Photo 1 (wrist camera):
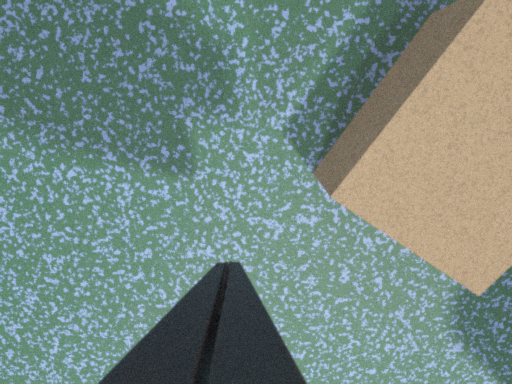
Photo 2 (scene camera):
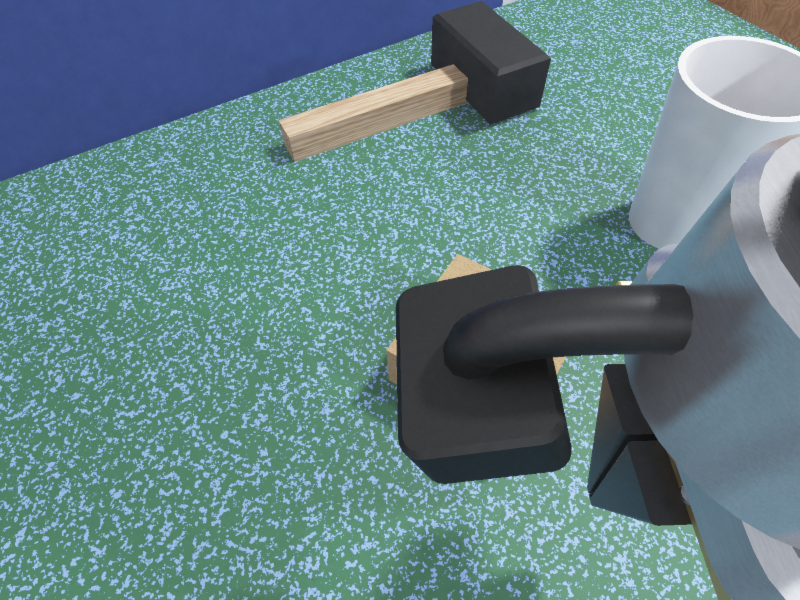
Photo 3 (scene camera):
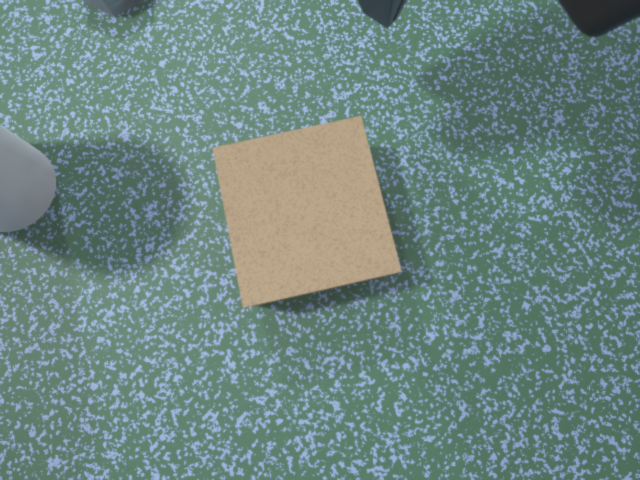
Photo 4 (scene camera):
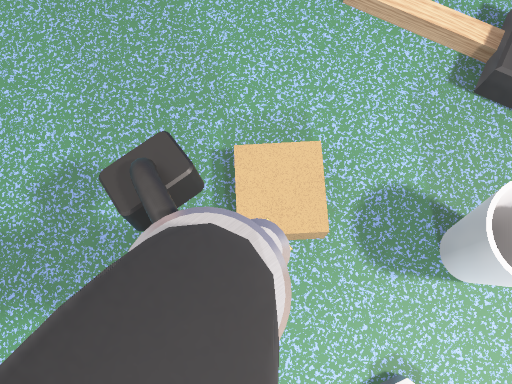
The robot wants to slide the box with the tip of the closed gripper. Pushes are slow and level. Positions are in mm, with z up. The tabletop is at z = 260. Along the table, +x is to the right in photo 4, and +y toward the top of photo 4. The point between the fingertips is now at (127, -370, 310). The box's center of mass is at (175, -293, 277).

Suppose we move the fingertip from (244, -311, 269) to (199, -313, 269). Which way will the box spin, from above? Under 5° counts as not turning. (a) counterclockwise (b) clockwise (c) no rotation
b
